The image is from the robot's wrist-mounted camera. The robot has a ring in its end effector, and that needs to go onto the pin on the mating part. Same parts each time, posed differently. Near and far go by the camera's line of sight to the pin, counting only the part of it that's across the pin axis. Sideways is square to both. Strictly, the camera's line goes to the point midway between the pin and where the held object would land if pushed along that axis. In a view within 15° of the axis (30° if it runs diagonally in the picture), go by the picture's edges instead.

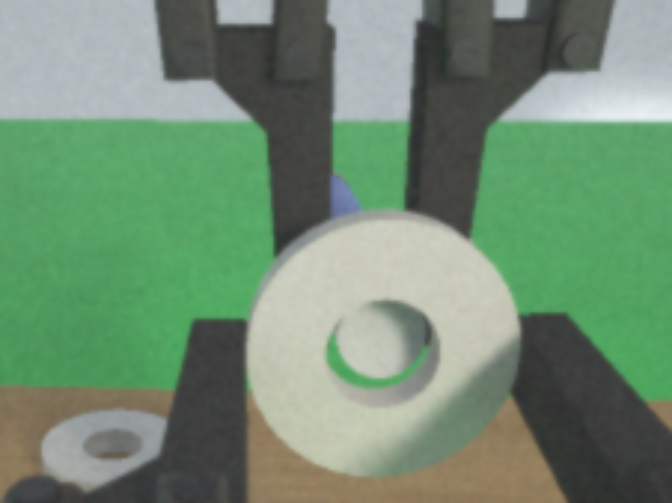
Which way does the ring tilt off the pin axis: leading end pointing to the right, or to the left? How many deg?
0°
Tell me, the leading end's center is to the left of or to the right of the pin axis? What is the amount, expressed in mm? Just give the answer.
0.9 mm left
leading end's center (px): (375, 338)
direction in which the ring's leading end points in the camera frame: [0.01, -0.35, 0.94]

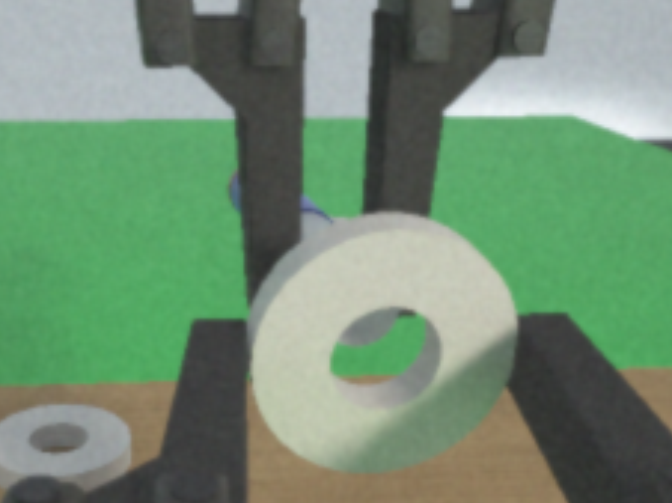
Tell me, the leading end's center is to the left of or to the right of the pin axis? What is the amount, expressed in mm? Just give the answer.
0.6 mm left
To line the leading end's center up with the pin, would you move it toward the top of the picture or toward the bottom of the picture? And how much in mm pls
1.4 mm up
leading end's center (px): (372, 337)
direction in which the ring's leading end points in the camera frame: [-0.13, -0.46, 0.88]

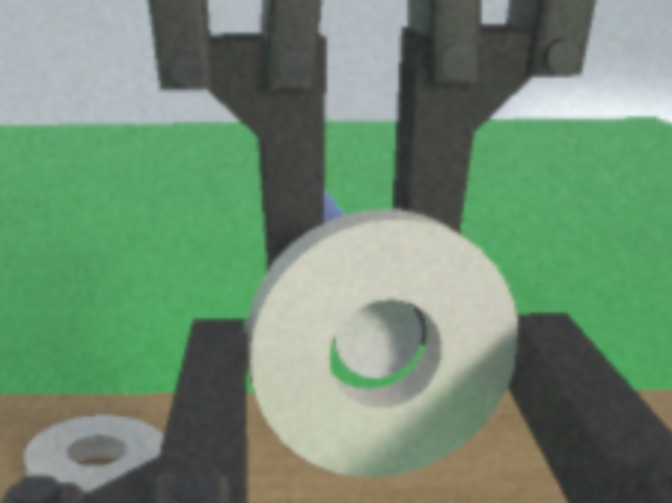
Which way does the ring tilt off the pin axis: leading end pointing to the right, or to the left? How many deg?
3° left
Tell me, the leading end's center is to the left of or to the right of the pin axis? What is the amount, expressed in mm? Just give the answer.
0.8 mm left
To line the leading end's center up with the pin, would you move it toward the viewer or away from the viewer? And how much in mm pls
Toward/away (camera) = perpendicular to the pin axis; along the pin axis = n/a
1.6 mm away
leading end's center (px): (373, 338)
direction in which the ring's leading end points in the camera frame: [-0.10, -0.35, 0.93]

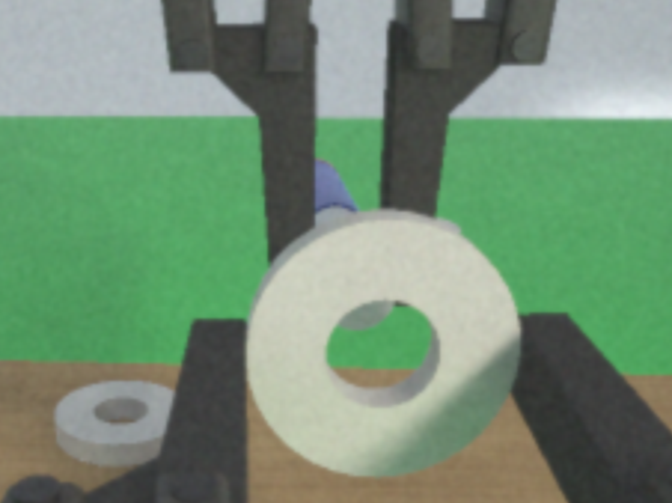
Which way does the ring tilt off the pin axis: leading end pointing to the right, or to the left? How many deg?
0°
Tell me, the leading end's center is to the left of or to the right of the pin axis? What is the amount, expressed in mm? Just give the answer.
0.0 mm
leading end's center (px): (375, 338)
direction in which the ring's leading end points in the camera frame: [0.01, -0.35, 0.93]

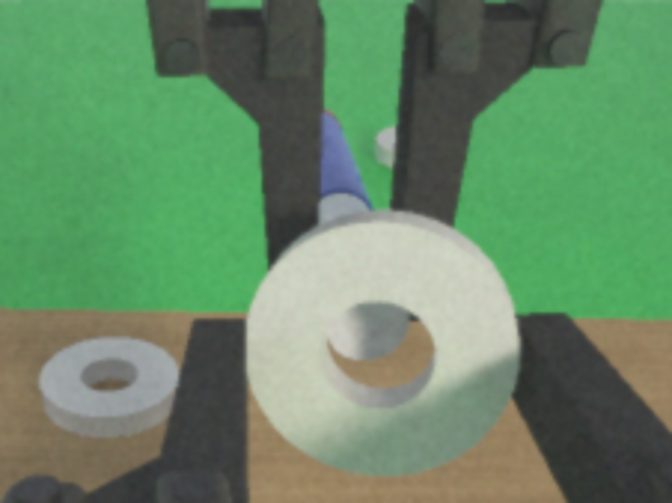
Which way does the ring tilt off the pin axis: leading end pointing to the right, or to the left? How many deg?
10° right
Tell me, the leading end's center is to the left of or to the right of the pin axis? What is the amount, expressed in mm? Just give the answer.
1.3 mm right
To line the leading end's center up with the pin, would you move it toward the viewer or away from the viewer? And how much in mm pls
1.0 mm away
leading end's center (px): (381, 338)
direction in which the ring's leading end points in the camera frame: [0.22, -0.38, 0.90]

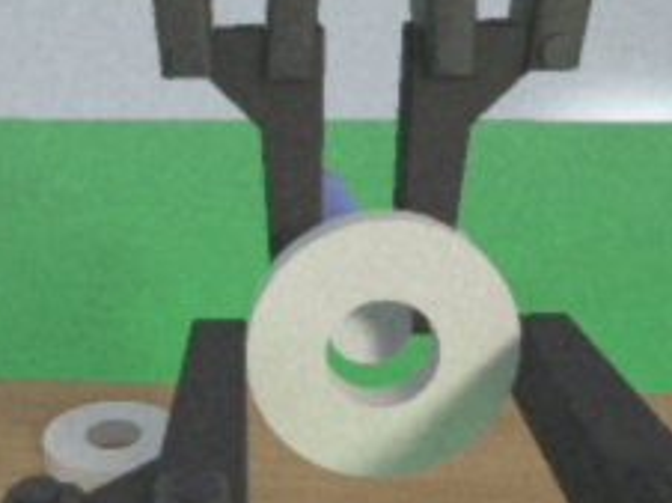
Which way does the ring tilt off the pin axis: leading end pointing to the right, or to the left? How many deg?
0°
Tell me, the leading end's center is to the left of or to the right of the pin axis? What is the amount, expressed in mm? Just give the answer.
0.0 mm
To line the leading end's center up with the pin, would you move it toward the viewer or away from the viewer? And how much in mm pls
0.0 mm
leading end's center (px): (375, 338)
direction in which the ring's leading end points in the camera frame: [0.01, -0.35, 0.93]

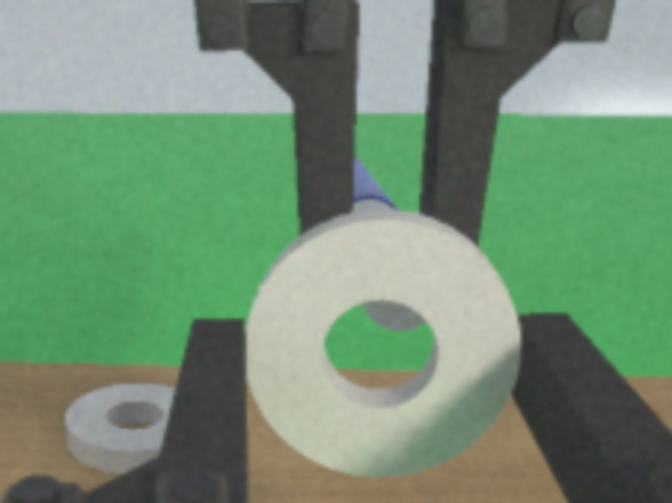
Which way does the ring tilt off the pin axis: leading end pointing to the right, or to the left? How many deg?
5° right
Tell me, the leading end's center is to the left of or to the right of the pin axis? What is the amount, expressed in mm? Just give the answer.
6.1 mm left
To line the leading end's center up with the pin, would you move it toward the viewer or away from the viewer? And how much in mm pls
0.9 mm toward
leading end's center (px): (378, 338)
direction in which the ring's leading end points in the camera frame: [0.12, -0.35, 0.93]

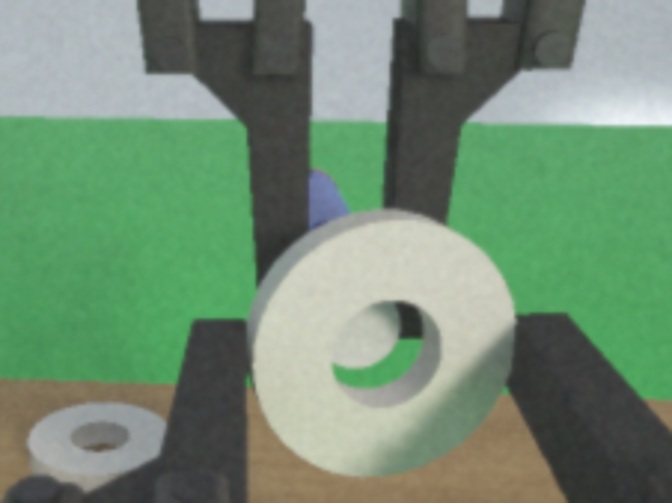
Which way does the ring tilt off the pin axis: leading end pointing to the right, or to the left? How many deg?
9° left
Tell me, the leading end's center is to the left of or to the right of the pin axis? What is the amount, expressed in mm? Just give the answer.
1.5 mm right
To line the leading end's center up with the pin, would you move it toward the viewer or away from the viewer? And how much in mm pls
1.2 mm toward
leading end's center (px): (371, 338)
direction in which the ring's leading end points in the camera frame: [-0.16, -0.36, 0.92]
